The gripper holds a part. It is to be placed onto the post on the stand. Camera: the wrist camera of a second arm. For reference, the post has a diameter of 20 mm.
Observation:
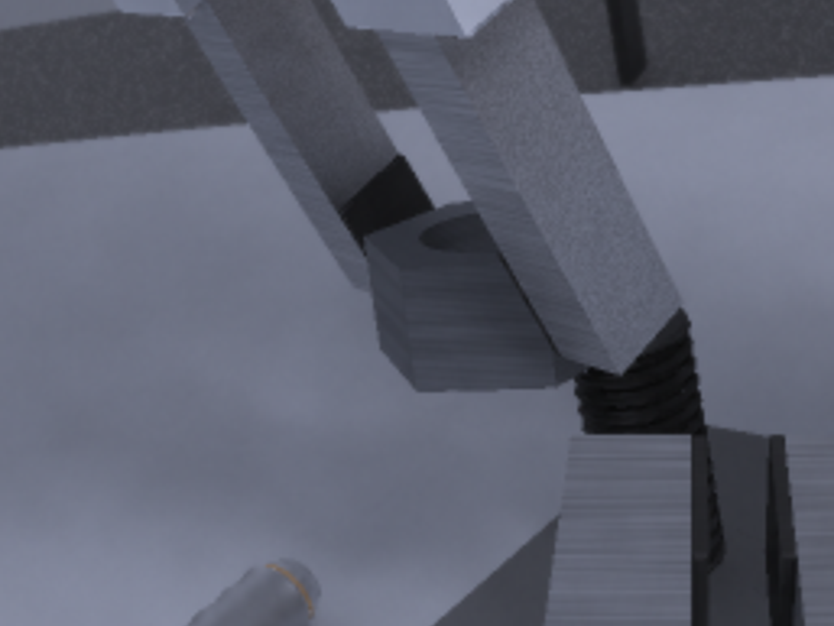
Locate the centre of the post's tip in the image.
[626, 323]

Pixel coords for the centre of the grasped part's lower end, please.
[506, 346]

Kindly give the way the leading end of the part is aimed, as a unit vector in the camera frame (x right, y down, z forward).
[0.07, 0.96, 0.26]

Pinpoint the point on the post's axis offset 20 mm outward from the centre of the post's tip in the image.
[604, 203]

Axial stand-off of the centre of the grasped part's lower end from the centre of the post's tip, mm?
8 mm

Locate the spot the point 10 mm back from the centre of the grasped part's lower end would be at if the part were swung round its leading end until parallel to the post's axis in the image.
[492, 281]

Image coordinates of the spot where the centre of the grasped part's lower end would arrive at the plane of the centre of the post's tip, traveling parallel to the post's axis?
[517, 396]

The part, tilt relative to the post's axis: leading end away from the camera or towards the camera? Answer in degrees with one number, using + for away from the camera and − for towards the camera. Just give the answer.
-5

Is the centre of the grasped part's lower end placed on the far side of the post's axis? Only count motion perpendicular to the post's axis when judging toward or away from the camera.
no

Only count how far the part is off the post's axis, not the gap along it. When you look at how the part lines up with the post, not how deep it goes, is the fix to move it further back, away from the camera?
Yes

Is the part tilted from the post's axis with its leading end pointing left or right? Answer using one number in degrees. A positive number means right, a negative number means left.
-5

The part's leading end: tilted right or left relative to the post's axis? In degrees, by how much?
left, 5°
